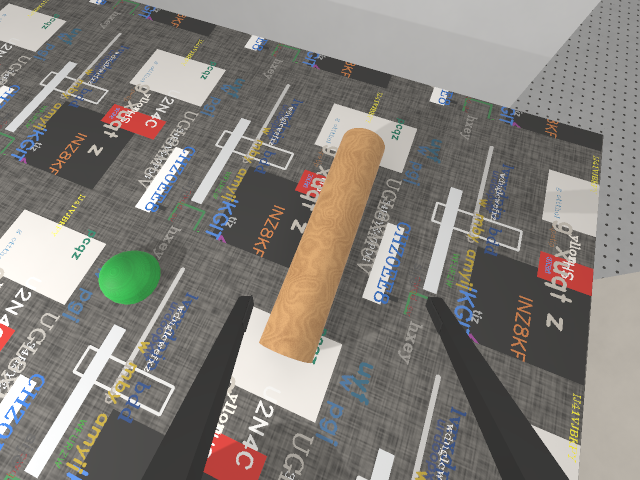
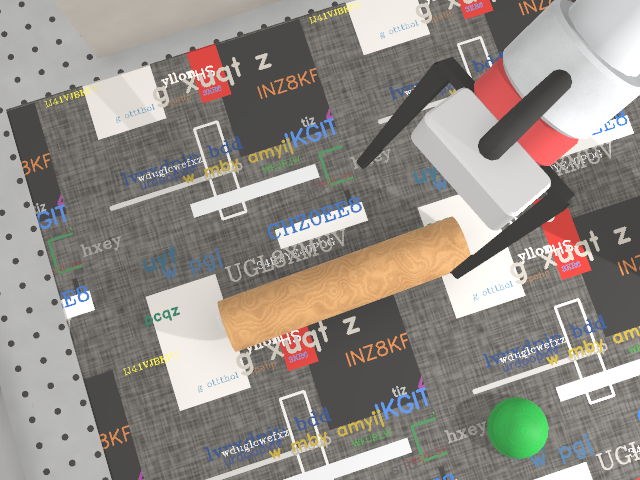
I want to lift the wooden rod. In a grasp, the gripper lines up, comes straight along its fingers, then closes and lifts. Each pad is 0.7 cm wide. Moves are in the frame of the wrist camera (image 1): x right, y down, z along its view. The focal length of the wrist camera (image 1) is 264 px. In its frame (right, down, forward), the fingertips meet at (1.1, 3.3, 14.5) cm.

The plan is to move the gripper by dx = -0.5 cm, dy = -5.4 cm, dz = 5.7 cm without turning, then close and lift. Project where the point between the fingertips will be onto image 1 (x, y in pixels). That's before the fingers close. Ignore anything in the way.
(327, 212)

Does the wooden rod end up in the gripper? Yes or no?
No
